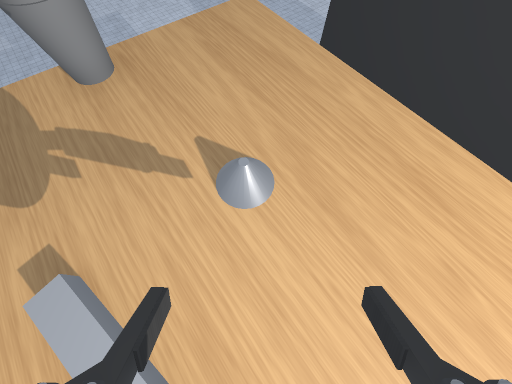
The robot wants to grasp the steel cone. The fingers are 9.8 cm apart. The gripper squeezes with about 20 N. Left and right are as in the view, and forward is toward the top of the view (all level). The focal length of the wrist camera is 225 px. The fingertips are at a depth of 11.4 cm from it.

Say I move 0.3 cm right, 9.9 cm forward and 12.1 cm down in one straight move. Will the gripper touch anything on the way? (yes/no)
yes

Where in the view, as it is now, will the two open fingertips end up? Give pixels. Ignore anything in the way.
(220, 205) and (303, 205)
